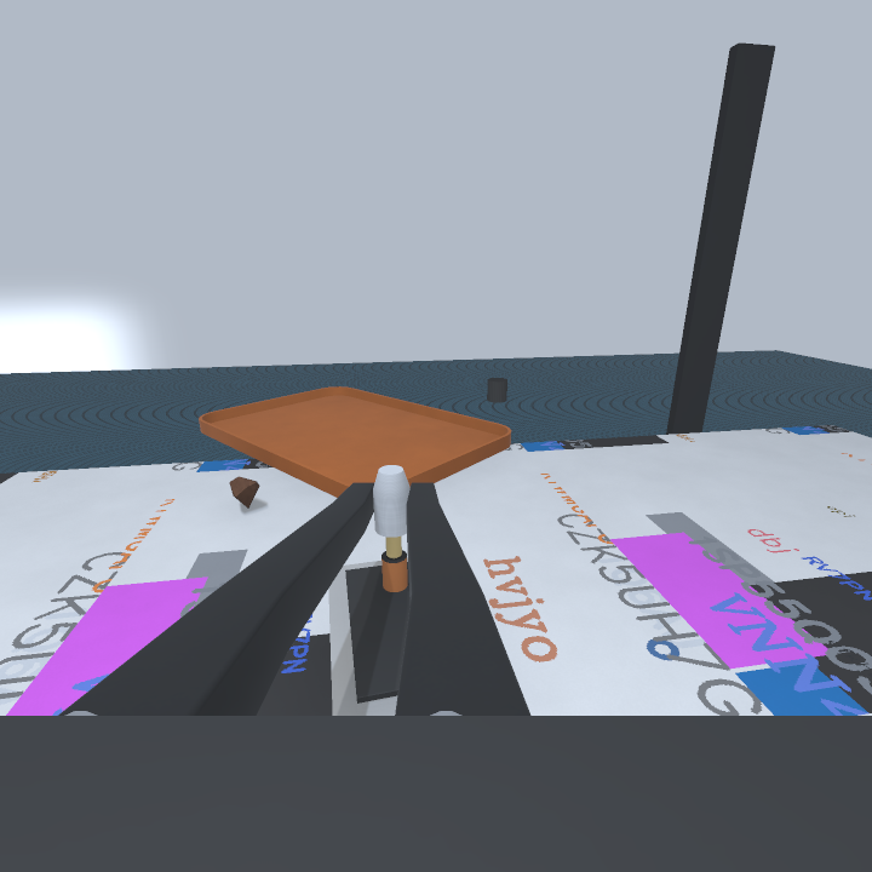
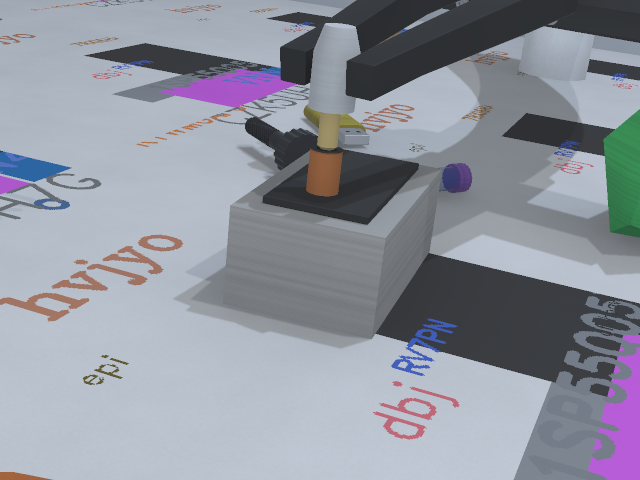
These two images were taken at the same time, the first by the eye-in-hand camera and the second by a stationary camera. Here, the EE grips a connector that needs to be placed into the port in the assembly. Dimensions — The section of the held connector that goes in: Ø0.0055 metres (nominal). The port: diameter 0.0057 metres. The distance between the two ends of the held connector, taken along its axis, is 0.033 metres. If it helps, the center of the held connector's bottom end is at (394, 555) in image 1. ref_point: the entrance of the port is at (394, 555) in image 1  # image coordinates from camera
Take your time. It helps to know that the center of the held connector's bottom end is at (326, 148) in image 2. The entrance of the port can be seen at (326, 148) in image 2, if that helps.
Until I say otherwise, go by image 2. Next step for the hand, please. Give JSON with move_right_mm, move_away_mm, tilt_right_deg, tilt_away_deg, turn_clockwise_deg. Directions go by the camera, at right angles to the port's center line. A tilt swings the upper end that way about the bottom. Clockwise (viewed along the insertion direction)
{"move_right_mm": 0.0, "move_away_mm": 0.0, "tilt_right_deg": 0, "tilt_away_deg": 0, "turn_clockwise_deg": 0}
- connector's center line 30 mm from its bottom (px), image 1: (391, 477)
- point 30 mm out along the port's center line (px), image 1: (391, 477)
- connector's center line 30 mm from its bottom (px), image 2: (339, 36)
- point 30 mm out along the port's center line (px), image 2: (339, 36)
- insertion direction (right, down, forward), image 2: [-0.10, 0.93, 0.35]
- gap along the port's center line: 0.0 cm
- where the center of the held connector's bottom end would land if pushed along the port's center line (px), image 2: (326, 148)
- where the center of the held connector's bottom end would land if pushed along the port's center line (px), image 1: (394, 555)
